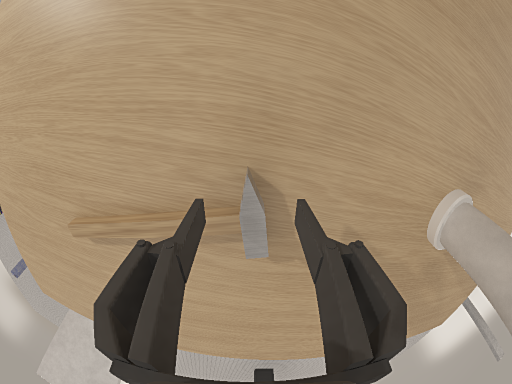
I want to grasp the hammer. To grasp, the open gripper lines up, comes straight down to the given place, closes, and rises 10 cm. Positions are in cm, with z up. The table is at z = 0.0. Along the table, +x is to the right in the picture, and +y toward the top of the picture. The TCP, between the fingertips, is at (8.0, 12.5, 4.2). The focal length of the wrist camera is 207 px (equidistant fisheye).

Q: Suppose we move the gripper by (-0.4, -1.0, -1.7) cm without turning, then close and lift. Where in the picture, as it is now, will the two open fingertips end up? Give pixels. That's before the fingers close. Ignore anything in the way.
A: (205, 211) and (285, 212)

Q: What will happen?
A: The fingers miss it, and close on air.
